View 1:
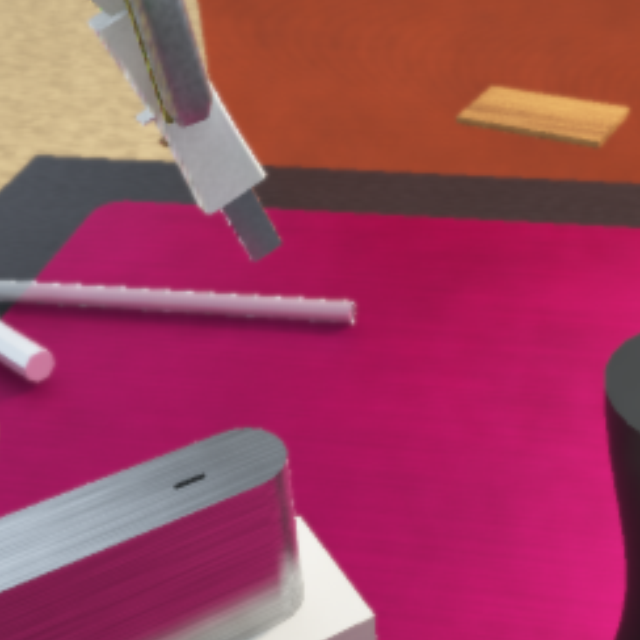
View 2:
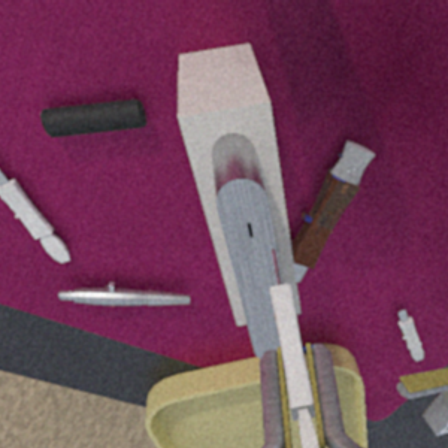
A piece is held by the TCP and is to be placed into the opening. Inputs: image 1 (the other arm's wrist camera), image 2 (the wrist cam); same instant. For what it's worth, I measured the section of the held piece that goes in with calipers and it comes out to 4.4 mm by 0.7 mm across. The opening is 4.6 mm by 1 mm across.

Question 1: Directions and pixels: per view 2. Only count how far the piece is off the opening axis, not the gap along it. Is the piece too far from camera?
No

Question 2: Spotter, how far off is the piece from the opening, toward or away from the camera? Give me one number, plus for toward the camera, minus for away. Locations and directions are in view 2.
+13.8 mm

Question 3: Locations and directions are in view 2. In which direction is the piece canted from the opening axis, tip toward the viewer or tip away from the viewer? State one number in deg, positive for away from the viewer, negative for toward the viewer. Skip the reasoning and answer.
-20

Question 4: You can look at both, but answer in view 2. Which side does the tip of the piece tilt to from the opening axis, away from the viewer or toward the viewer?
Toward
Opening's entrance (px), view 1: (189, 481)
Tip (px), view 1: (267, 252)
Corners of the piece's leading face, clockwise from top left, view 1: (251, 261), (280, 241), (283, 243), (253, 263)
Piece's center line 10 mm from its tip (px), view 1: (230, 187)
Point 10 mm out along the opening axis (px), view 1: (177, 424)
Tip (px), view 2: (273, 255)
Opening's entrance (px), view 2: (250, 230)
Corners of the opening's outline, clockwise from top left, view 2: (246, 223), (250, 222), (253, 237), (250, 238)
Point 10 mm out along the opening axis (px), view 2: (254, 251)
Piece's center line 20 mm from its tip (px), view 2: (290, 345)
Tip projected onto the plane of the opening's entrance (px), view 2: (256, 178)
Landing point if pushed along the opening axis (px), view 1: (293, 461)

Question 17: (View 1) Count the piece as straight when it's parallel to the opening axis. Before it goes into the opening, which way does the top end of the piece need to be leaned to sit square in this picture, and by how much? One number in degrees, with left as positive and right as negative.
-19°
